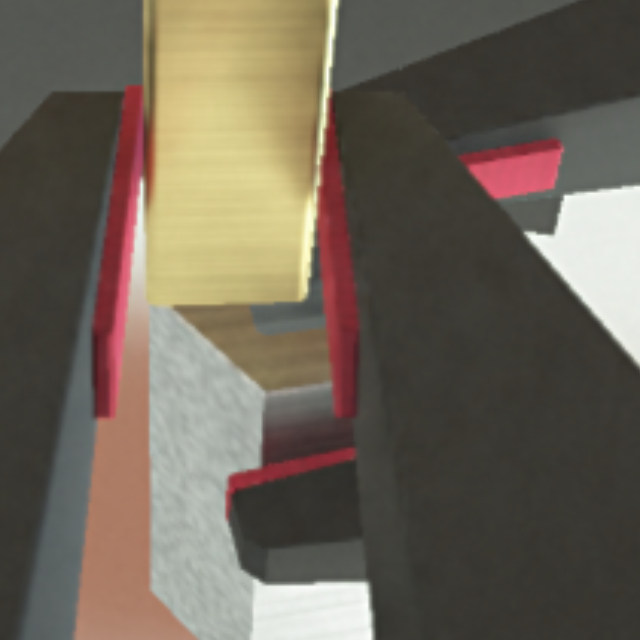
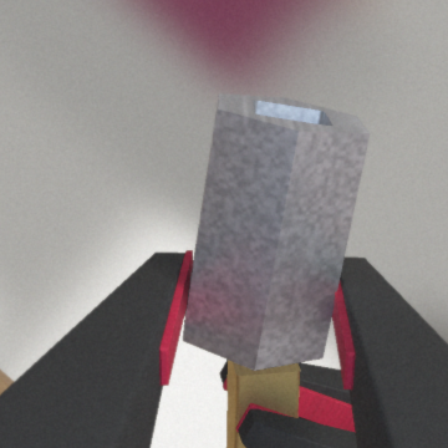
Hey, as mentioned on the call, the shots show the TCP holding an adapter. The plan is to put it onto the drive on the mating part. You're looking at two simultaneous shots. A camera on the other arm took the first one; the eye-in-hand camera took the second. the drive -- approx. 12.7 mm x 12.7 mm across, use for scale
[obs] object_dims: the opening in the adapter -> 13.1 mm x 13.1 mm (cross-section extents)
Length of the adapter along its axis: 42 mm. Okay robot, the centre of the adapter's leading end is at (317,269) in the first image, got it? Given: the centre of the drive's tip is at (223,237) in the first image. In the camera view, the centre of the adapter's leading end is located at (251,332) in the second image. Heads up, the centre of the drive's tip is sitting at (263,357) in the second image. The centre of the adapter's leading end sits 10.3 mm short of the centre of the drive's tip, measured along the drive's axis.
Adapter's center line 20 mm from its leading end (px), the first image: (306,421)
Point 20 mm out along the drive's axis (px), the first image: (216,375)
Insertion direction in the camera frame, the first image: [0.07, -0.72, -0.69]
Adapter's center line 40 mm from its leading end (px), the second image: (289,122)
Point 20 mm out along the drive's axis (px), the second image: (266,264)
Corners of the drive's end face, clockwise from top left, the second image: (227,344), (287,340), (301,371), (236,376)
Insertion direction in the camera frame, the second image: [-0.04, 0.95, 0.30]
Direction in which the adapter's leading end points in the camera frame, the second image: [-0.17, 0.95, 0.27]
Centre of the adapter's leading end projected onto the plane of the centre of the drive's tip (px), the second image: (250,381)
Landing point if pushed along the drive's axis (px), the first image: (325,195)
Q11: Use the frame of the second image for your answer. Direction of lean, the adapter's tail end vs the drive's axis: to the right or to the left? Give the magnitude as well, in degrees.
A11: Right, 8°
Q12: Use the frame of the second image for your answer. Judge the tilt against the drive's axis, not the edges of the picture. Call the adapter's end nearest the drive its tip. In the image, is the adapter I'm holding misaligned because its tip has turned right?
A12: No
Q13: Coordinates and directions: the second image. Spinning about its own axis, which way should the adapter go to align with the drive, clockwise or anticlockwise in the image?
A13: It should go anticlockwise.
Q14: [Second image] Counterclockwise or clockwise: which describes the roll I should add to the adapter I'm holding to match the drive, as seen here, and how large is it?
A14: Counterclockwise, 8°.
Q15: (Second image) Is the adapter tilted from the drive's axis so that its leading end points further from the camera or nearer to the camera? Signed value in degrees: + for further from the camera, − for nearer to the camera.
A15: -1
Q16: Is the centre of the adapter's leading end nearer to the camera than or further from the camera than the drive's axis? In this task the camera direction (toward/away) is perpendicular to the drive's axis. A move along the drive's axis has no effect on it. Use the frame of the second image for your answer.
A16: Nearer
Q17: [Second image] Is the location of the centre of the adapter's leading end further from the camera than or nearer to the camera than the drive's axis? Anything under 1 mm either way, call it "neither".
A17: Nearer
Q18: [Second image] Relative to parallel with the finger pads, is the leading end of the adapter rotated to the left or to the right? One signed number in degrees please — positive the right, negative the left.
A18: -8
